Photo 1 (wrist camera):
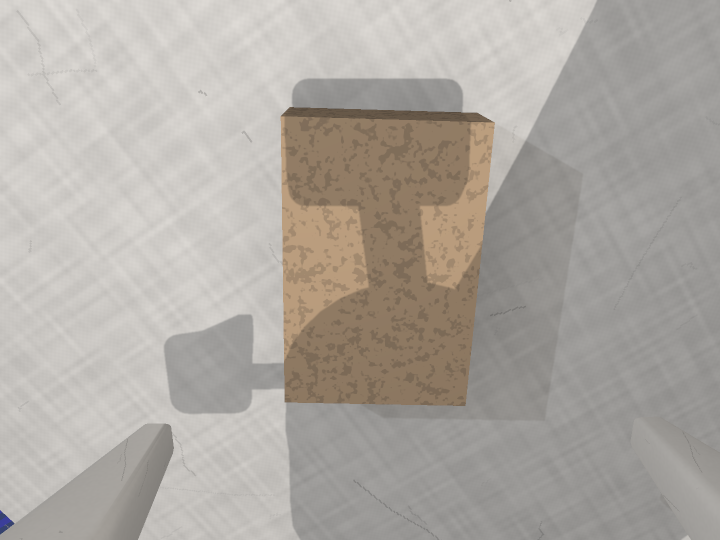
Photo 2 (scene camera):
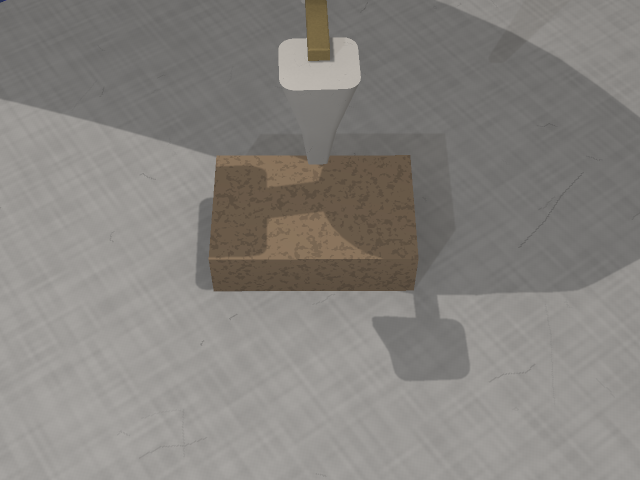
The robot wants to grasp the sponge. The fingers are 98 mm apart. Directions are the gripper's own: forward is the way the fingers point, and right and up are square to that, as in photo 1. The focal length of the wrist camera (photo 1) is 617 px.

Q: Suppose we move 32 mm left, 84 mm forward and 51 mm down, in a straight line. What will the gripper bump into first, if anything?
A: Nothing

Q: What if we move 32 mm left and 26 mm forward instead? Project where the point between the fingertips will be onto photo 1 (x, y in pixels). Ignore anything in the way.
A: (269, 374)

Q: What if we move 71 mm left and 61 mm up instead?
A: (8, 152)

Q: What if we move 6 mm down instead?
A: (403, 456)

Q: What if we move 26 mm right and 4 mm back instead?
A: (532, 444)

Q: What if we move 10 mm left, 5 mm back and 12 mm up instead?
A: (356, 397)

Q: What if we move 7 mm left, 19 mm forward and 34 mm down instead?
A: (370, 501)

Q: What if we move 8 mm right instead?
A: (439, 433)

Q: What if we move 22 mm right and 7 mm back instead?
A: (513, 452)
